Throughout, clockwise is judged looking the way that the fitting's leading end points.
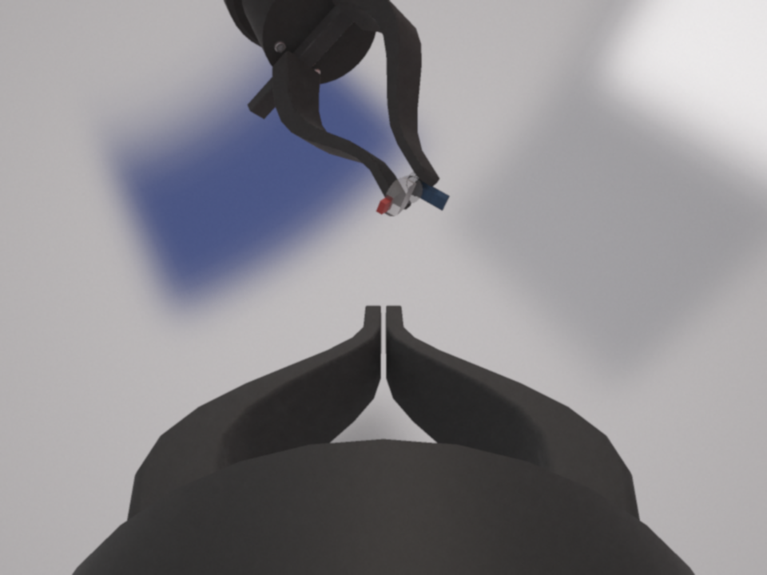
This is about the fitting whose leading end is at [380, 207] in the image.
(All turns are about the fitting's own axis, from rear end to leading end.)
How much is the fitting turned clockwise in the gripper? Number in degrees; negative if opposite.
23

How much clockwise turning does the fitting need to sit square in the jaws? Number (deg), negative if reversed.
-23
